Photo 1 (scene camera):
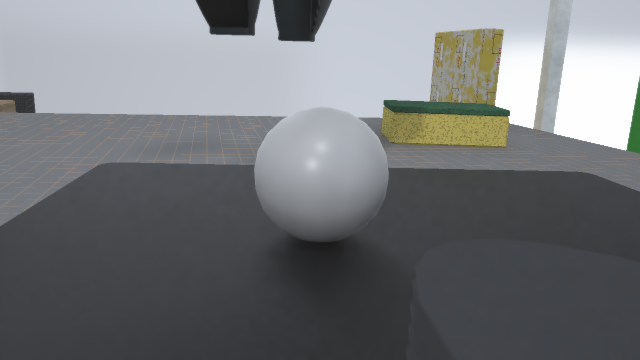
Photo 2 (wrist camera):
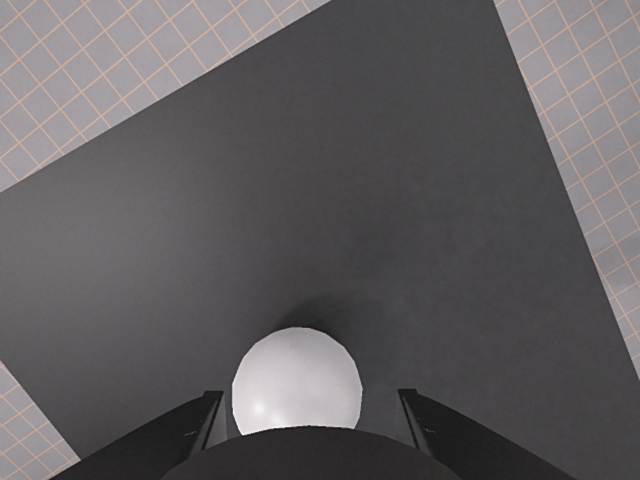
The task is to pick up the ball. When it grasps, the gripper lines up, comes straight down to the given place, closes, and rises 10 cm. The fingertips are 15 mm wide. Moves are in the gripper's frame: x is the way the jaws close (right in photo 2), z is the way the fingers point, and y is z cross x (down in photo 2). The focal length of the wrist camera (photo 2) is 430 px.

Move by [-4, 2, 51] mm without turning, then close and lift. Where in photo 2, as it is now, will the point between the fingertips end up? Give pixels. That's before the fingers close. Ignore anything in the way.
[300, 342]

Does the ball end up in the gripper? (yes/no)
no

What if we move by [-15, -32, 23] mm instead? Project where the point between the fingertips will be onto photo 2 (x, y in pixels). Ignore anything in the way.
[266, 290]

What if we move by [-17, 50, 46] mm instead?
[272, 447]

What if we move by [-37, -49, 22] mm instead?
[198, 242]

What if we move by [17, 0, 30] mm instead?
[357, 362]
